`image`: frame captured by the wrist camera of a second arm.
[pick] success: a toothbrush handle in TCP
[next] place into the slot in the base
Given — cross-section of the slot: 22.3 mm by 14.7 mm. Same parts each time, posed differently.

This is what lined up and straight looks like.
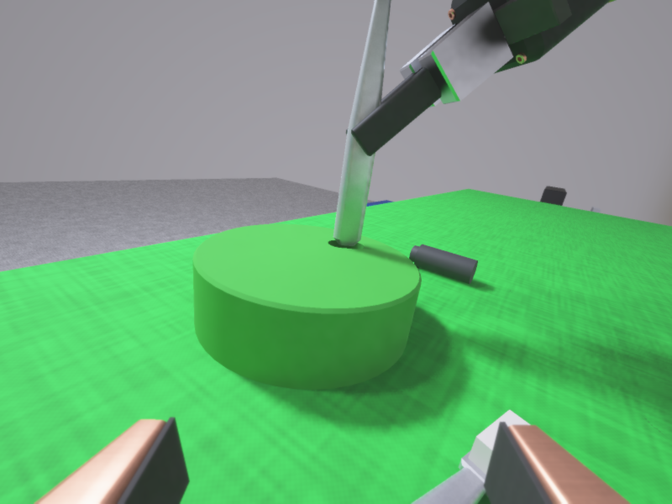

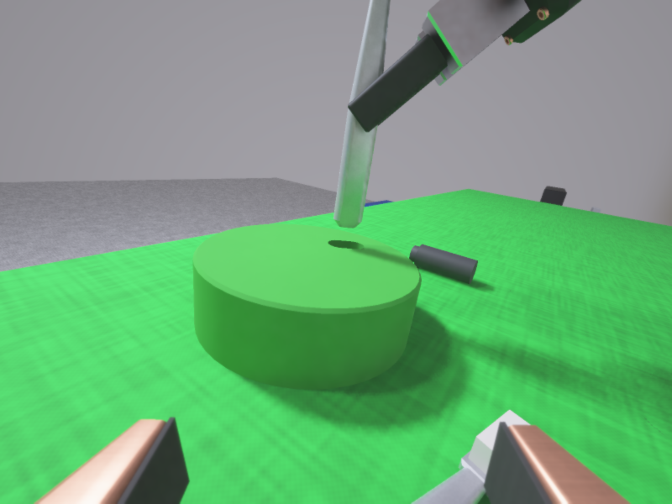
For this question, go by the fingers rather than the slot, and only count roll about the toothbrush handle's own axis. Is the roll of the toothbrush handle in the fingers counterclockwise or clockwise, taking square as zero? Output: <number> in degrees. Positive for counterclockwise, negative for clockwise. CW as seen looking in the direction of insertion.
+14

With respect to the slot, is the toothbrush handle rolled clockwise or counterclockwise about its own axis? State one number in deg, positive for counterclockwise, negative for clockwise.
0
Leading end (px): [346, 226]
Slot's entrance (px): [346, 244]
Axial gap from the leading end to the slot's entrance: 11 mm

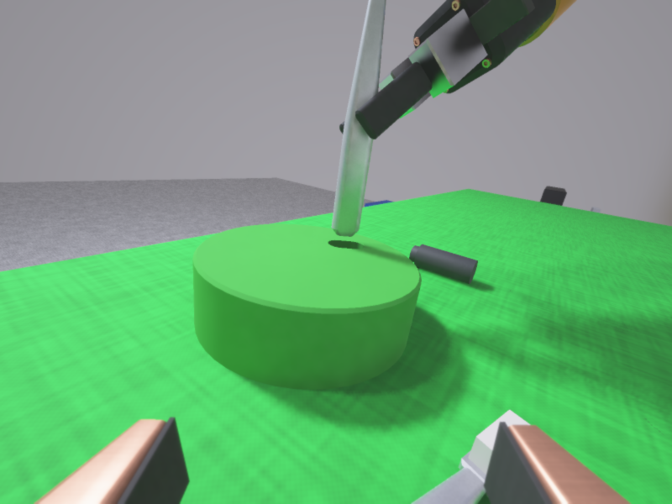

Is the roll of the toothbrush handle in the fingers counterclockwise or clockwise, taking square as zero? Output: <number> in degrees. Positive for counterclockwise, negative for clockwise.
-13

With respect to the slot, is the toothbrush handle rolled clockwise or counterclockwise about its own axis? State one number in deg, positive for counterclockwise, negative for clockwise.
0
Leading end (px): [344, 235]
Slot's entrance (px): [346, 244]
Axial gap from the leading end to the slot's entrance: 5 mm

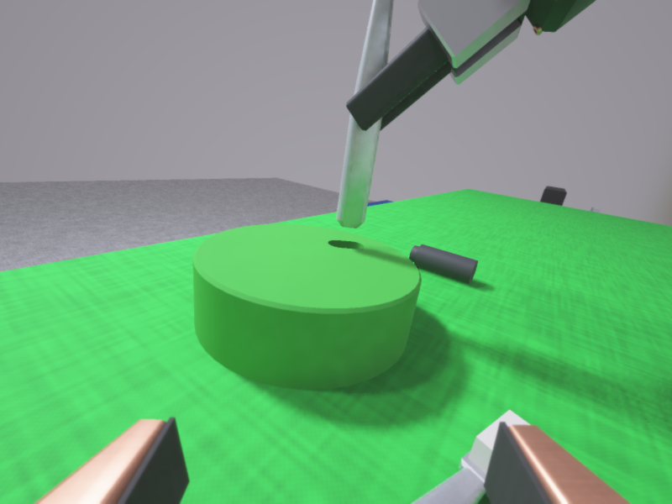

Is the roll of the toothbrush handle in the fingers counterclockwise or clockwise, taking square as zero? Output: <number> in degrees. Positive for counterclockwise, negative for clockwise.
+31

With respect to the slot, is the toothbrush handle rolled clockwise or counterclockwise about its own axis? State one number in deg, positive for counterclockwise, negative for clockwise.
0
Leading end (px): [349, 226]
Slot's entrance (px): [346, 244]
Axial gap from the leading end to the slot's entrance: 12 mm
